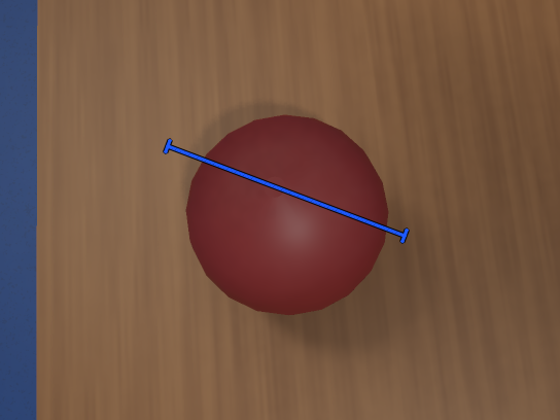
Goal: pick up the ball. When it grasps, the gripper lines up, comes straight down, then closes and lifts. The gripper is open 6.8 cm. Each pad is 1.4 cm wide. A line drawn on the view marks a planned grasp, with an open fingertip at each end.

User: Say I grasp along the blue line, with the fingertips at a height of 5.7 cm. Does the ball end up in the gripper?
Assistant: No
